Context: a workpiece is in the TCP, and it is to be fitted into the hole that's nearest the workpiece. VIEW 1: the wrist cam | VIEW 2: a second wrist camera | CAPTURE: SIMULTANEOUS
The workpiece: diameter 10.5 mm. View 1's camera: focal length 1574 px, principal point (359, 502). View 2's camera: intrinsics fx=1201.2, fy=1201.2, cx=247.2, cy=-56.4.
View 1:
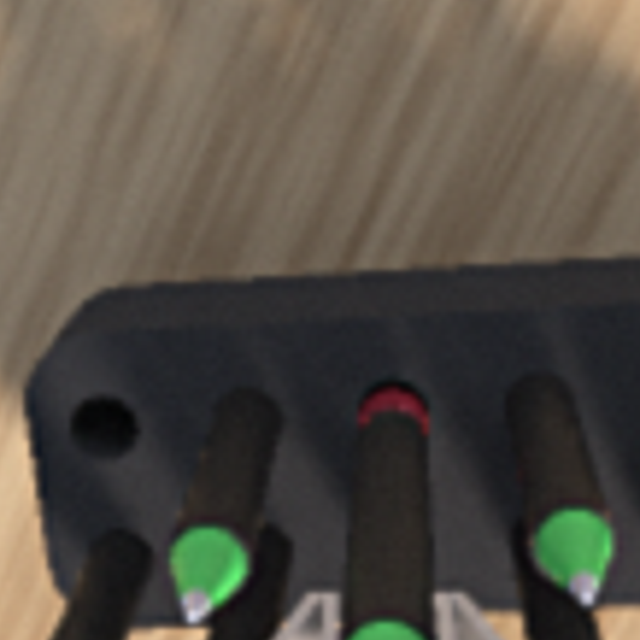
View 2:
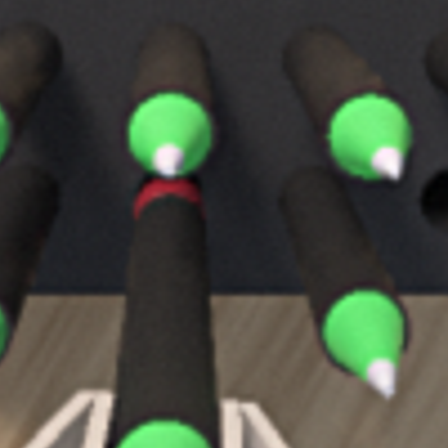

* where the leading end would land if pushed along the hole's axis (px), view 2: (170, 200)
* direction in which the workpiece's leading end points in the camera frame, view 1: [0.03, -0.37, 0.93]
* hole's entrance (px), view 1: (393, 413)
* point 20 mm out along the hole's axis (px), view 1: (392, 458)
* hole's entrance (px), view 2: (170, 199)
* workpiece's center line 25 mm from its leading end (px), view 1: (391, 481)
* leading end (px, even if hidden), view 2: (170, 209)
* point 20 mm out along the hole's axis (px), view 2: (169, 239)
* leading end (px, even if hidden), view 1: (393, 422)
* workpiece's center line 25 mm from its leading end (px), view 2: (168, 265)
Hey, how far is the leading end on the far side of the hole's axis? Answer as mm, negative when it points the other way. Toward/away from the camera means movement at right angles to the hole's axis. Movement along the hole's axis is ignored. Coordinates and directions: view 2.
0.2
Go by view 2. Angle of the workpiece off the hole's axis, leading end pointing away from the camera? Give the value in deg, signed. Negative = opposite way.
0
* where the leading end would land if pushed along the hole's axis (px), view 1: (393, 411)
